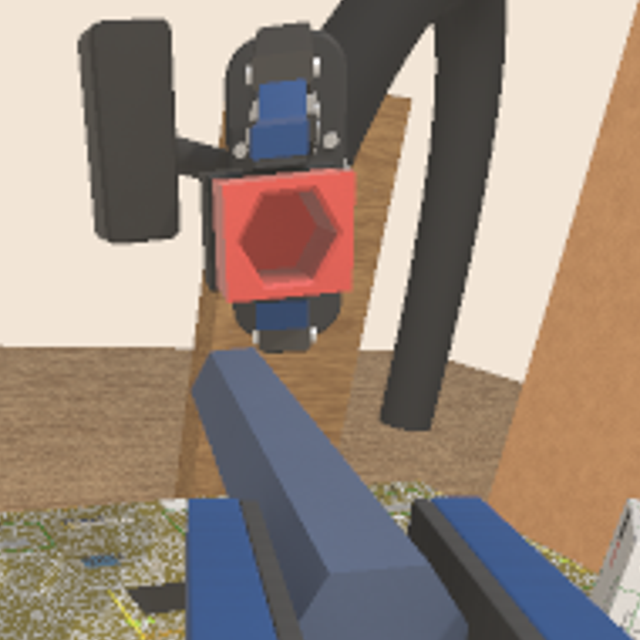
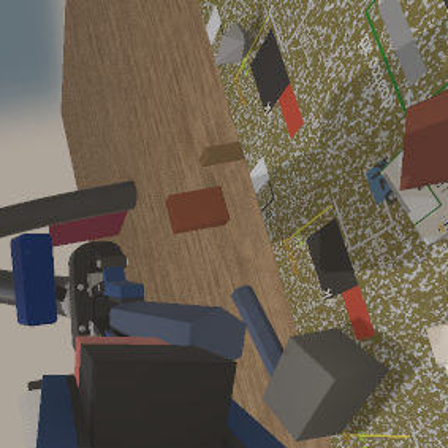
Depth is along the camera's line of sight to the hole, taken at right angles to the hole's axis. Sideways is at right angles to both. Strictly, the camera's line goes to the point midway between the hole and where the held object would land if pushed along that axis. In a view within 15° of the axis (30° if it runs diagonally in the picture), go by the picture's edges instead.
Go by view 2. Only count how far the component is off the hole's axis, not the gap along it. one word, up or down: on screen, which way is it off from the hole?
up
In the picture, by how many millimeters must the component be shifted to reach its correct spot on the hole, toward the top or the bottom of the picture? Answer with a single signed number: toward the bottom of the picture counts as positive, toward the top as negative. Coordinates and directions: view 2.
+26.8 mm
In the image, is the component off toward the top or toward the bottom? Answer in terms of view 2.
Top
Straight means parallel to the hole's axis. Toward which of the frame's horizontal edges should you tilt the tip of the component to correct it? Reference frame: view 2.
Toward the bottom edge
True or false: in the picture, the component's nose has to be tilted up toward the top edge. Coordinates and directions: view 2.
False
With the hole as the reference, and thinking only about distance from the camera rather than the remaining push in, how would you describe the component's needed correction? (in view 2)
Closer to the camera
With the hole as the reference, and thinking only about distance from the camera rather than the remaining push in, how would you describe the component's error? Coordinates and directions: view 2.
Further from the camera than the target
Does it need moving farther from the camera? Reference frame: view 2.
No.
